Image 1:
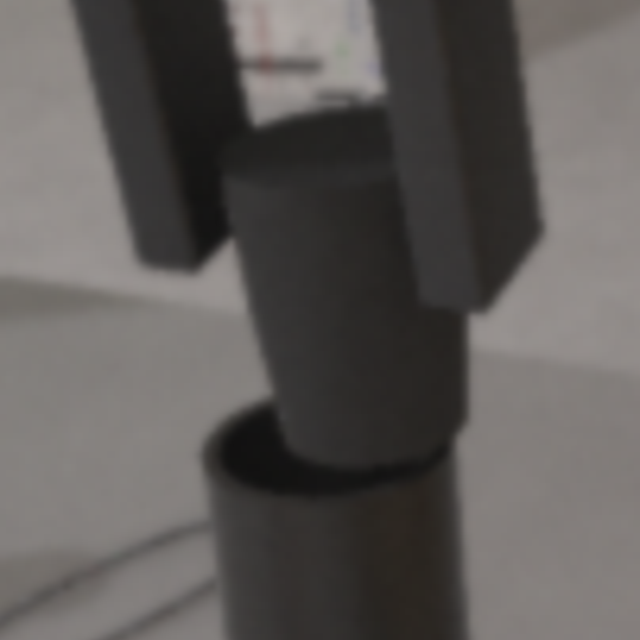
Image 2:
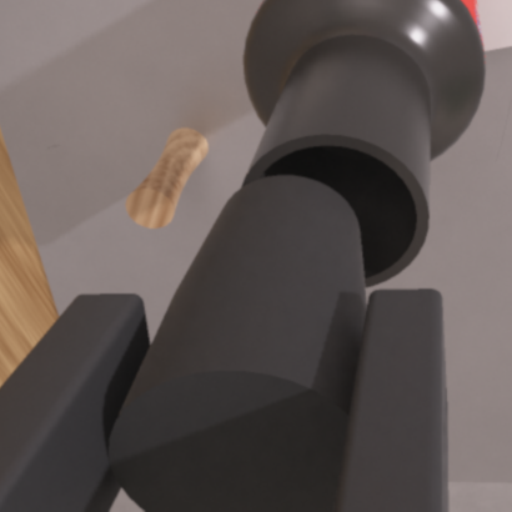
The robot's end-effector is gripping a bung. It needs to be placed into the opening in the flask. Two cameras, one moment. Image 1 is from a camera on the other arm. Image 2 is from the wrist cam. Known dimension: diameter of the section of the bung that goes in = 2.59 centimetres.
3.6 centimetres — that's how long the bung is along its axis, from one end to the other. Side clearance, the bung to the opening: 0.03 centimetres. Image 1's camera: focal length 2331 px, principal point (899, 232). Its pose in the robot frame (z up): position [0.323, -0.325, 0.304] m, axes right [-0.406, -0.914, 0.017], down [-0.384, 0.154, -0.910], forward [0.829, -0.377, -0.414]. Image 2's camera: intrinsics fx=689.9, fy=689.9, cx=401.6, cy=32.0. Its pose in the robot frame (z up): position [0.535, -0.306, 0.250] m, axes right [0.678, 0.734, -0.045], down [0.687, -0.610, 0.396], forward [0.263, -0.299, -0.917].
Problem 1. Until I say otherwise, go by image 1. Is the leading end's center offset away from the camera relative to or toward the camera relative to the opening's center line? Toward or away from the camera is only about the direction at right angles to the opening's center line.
toward
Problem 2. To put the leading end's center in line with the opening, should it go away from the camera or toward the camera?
away
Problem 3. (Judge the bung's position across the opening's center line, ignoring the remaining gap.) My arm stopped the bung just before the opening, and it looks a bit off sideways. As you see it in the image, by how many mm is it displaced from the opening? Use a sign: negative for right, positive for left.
-6 mm
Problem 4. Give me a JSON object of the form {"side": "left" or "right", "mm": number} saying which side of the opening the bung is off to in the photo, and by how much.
{"side": "right", "mm": 6}
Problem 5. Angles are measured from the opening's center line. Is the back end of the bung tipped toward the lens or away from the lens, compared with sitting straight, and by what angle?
Away from the lens, 2°
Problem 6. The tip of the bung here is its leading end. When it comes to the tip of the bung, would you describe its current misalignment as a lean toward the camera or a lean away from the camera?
Toward
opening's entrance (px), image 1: (329, 441)
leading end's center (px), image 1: (377, 423)
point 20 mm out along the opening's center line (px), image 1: (315, 294)
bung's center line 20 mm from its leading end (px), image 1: (357, 273)
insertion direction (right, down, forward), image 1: [-0.02, 0.91, 0.41]
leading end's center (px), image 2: (289, 234)
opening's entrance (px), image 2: (333, 216)
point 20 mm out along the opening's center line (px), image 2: (312, 314)
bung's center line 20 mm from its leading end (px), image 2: (266, 339)
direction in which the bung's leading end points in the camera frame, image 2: [-0.01, -0.40, 0.92]
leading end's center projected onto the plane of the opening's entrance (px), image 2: (293, 220)
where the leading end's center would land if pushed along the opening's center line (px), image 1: (379, 447)
